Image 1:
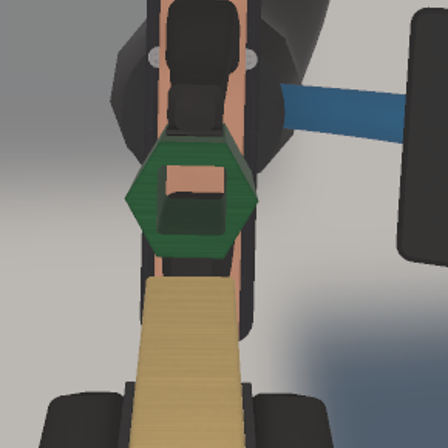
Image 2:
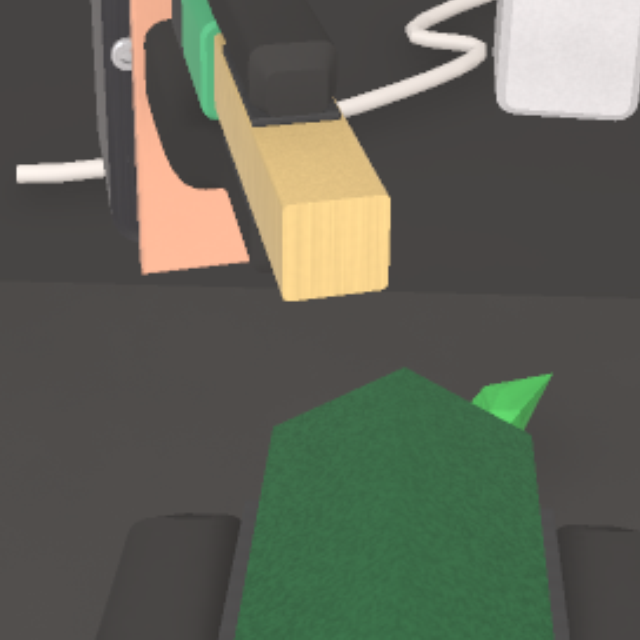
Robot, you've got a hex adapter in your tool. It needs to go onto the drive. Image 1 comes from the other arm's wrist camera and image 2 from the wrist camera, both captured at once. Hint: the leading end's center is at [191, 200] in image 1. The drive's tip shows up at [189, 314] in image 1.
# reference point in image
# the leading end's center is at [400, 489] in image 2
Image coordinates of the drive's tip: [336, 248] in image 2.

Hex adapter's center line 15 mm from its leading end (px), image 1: [194, 181]
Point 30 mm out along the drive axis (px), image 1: [192, 185]
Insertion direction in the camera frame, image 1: [0.03, 0.31, -0.95]
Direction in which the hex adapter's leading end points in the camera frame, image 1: [0.01, 0.02, -1.00]
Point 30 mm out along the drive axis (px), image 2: [437, 472]
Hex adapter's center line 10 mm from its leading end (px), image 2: [396, 602]
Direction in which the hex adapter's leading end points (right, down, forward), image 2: [0.00, -0.33, 0.94]
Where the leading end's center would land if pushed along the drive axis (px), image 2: [304, 253]
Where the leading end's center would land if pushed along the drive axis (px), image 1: [188, 336]
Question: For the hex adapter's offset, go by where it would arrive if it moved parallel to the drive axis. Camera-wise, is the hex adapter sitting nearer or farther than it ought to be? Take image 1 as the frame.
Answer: farther
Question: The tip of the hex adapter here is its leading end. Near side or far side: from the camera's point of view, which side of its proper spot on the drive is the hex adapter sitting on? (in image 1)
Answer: Far side
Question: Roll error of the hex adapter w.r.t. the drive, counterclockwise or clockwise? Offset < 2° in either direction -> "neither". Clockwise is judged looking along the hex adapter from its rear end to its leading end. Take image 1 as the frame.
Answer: neither
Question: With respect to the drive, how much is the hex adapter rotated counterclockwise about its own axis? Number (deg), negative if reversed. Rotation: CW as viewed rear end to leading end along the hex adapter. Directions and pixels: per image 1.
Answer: 0
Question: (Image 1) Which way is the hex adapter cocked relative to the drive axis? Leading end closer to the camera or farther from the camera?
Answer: Closer
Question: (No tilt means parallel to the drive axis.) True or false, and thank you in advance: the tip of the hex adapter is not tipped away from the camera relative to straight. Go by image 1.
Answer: True
